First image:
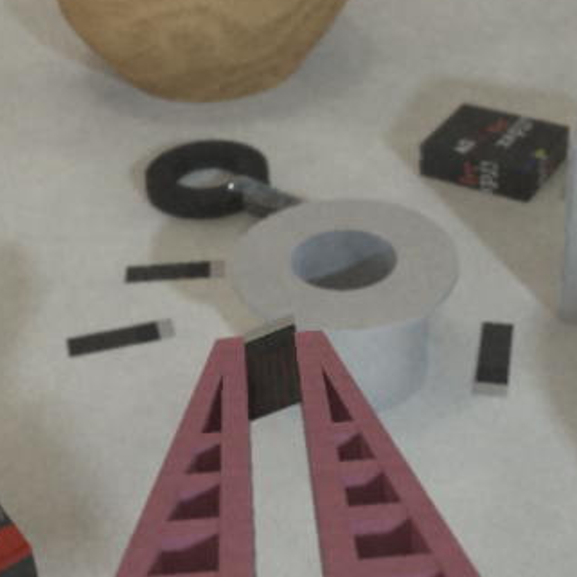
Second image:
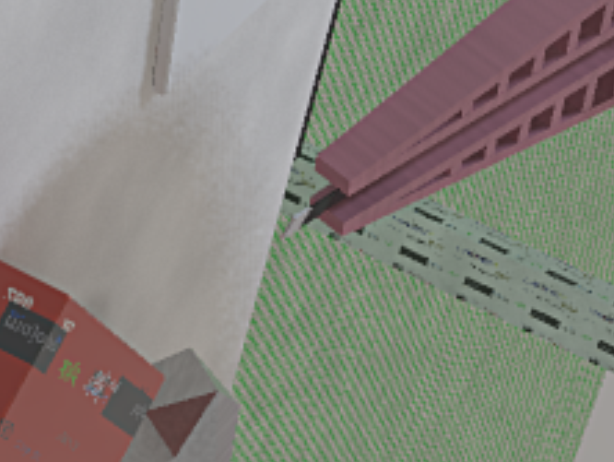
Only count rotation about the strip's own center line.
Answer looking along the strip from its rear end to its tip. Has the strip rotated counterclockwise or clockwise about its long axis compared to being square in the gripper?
counterclockwise

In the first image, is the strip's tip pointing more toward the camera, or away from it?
away

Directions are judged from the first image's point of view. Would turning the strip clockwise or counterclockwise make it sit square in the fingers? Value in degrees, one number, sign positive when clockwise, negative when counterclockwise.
18
